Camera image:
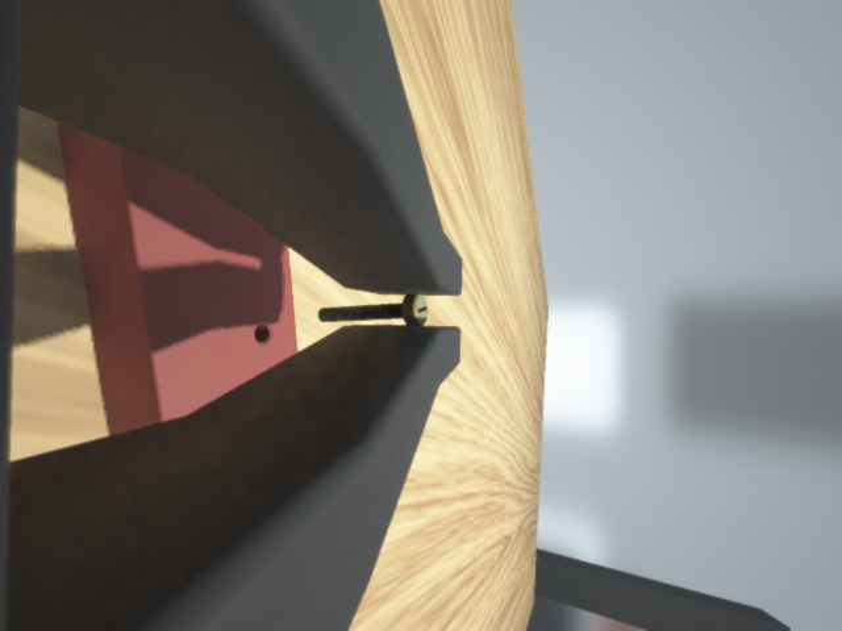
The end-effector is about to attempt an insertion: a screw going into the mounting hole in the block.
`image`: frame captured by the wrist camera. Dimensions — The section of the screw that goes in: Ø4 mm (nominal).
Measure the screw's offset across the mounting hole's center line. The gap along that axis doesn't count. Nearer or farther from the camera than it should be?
farther

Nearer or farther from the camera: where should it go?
nearer

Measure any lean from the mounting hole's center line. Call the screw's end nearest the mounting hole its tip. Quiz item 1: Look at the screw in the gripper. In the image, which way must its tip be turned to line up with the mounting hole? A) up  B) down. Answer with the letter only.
A

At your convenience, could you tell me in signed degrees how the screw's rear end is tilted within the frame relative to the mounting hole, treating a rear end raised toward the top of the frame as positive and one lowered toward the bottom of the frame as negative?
+4°

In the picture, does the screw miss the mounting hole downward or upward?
It misses upward in the picture.

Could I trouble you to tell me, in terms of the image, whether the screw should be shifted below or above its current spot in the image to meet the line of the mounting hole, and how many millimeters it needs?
Below, 6 mm
